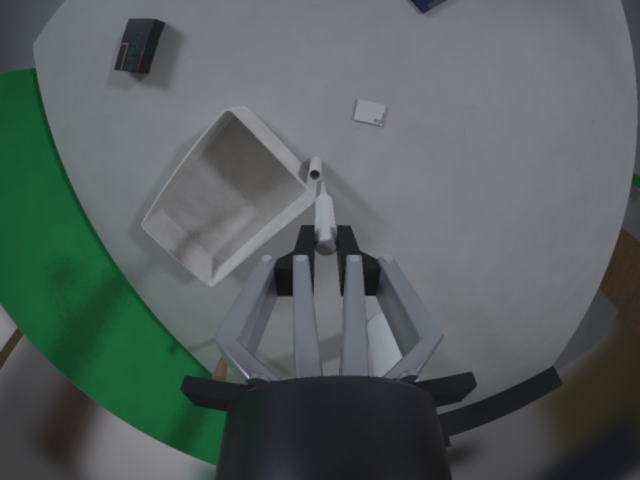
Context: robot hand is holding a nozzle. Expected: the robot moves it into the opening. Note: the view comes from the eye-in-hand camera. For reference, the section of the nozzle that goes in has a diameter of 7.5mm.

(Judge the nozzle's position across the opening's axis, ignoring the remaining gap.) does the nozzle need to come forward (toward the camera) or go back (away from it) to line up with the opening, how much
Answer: forward, 3.1 mm
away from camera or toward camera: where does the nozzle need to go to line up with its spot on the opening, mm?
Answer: toward camera, 3.1 mm
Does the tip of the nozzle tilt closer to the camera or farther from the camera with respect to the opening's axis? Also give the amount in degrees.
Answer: 1° closer
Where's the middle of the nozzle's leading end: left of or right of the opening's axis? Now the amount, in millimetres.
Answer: 7.9 mm right
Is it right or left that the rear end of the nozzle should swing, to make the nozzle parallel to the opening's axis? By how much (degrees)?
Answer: 1° left
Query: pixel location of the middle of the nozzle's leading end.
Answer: (322, 182)
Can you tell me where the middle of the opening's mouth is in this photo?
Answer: (314, 175)
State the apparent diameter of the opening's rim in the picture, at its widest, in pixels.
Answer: 11
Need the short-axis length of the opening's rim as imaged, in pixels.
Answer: 10
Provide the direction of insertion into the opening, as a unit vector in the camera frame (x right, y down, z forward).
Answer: [0.01, -0.51, 0.86]
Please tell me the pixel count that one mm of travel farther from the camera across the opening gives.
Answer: 1.0
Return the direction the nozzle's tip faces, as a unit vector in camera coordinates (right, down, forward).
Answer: [-0.01, -0.53, 0.85]
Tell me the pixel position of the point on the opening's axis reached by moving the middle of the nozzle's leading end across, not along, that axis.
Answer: (314, 178)
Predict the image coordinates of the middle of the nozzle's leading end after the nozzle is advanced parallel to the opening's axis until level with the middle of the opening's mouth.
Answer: (322, 178)
